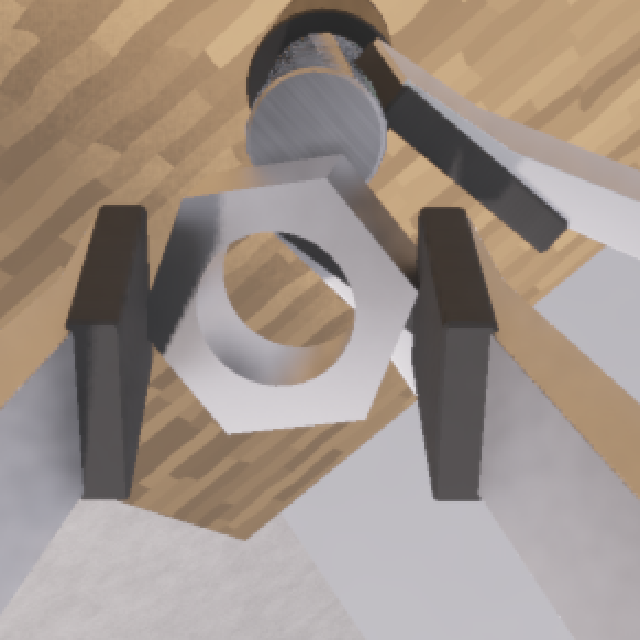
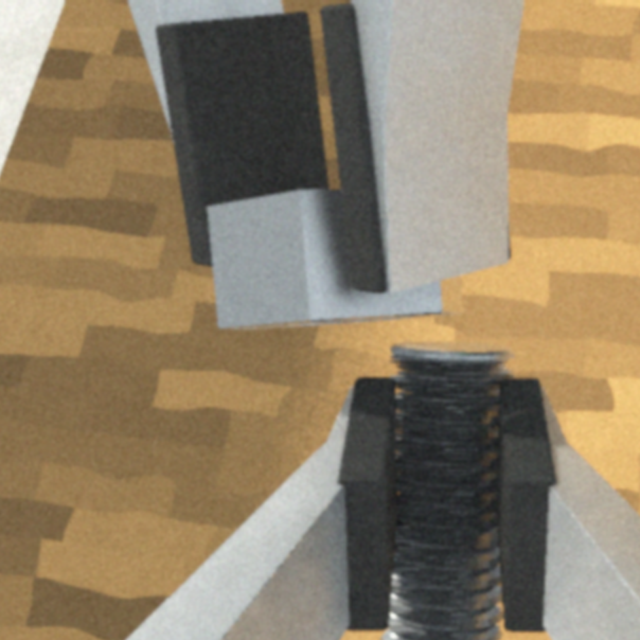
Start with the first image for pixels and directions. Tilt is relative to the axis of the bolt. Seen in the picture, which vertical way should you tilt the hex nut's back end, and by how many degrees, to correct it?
Up, 2°
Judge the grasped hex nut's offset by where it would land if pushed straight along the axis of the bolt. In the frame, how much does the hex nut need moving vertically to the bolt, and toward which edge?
19 mm, toward the top edge
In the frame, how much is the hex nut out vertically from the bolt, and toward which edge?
19 mm, toward the bottom edge
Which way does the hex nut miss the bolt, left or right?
left
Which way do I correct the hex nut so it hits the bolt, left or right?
right
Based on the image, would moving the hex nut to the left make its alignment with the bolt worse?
Yes
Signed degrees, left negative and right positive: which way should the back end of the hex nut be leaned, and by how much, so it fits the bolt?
+7°
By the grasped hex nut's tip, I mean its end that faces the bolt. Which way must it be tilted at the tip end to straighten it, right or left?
left
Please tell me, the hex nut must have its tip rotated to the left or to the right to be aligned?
To the left.
